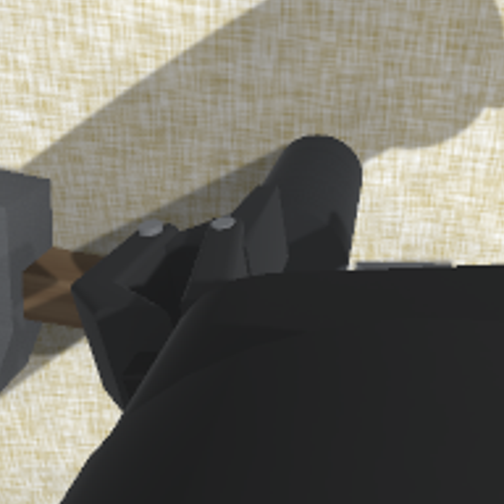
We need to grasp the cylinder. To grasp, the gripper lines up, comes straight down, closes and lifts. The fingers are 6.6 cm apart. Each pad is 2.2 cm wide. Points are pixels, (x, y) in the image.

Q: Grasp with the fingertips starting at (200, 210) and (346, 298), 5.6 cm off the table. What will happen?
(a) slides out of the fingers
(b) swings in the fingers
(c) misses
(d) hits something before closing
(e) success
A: e
